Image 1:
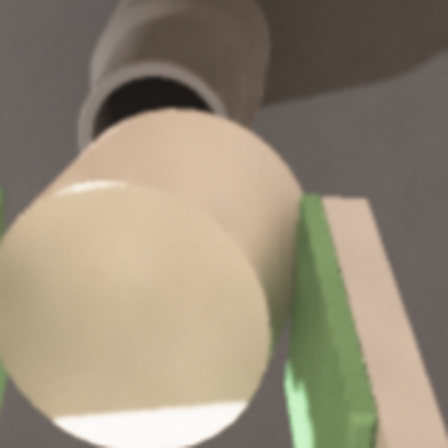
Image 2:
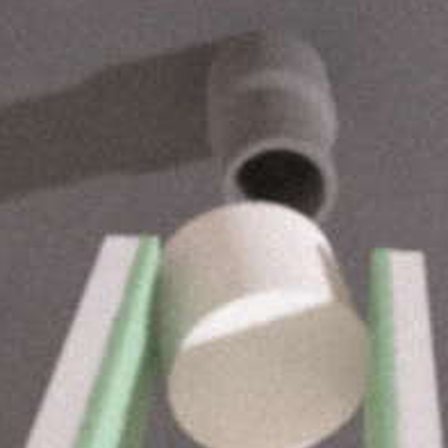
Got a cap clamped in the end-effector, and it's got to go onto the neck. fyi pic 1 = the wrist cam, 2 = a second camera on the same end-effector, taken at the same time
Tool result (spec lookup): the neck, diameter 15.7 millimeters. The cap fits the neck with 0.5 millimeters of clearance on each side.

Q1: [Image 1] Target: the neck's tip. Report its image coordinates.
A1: (155, 138)

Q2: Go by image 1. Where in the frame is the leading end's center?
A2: (186, 232)

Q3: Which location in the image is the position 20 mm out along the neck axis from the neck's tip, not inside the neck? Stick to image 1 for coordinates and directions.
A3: (129, 211)

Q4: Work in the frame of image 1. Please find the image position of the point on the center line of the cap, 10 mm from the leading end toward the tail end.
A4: (155, 277)

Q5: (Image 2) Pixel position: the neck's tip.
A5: (278, 191)

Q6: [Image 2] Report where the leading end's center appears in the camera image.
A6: (243, 282)

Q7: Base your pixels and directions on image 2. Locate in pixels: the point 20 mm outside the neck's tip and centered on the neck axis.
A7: (287, 269)

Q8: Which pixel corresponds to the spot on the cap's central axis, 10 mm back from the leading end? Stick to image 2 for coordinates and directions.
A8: (259, 331)

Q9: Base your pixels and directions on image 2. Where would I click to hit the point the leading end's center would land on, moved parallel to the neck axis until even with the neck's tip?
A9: (239, 189)

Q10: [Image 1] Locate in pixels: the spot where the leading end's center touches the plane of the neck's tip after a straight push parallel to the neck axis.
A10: (208, 143)

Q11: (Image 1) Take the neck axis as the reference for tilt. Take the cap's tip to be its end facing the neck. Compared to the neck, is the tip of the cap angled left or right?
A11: Right.

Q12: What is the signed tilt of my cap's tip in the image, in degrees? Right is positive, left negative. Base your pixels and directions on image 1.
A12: 9°

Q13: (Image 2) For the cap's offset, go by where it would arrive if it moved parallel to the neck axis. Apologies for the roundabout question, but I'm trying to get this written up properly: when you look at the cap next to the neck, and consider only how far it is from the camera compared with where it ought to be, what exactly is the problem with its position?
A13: It's too close to the camera

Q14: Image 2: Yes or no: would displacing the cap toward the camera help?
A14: No
